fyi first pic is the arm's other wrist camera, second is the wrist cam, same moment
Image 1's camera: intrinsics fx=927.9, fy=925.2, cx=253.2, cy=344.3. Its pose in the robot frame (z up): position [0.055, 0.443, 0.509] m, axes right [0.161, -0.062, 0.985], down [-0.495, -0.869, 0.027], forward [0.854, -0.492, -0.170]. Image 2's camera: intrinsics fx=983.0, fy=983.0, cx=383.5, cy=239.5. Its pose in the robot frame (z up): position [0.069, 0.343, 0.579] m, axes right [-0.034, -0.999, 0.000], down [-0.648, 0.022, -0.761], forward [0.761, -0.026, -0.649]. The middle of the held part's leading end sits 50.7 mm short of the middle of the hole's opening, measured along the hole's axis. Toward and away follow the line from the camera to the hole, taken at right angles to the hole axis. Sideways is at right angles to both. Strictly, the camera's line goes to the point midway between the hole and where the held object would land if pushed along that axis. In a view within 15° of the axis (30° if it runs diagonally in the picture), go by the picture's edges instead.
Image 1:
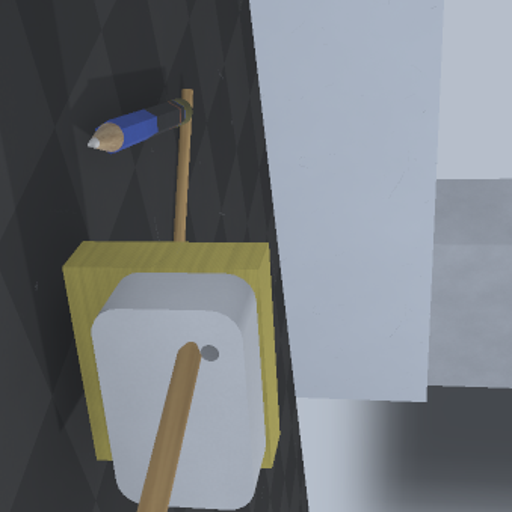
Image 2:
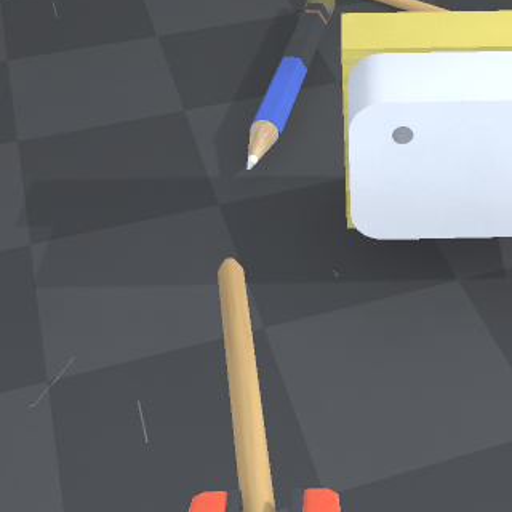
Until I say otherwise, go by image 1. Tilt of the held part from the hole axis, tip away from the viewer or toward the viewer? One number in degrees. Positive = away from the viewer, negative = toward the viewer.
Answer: -7

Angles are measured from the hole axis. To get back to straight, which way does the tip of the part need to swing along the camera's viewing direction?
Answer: Away from the camera

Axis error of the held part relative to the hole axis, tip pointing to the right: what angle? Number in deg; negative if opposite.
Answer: -7

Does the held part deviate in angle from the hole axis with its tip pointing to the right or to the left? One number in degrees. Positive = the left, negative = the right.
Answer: 7

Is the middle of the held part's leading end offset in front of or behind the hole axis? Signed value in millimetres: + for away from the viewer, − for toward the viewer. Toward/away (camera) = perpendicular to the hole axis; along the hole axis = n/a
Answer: -32.5

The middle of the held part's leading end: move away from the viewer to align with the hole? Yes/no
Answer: Yes
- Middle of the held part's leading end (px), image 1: (191, 346)
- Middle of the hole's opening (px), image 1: (209, 353)
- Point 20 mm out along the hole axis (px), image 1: (191, 398)
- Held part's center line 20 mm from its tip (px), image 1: (172, 426)
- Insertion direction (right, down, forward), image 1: [0.16, -0.49, 0.85]
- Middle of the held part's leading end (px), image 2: (229, 263)
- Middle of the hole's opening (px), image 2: (402, 135)
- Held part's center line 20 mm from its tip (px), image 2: (239, 345)
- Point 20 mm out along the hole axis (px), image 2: (407, 193)
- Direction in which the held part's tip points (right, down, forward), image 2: [-0.19, -0.60, 0.78]
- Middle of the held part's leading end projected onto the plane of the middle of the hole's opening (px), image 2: (250, 97)
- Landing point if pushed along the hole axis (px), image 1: (241, 232)

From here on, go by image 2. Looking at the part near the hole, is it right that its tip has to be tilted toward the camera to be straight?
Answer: Yes

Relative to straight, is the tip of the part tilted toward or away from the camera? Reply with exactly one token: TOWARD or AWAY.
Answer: AWAY
